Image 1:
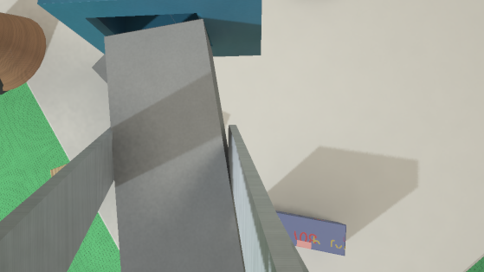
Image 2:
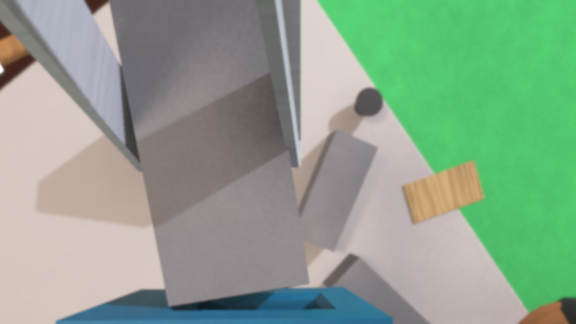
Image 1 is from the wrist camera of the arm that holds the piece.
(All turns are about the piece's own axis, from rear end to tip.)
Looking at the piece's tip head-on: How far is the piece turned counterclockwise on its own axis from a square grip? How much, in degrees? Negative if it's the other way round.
-6

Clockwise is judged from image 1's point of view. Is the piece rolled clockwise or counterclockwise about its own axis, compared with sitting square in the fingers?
counterclockwise

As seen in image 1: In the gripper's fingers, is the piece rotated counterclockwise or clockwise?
counterclockwise

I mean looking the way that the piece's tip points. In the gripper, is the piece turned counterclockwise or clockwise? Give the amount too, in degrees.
counterclockwise, 6°
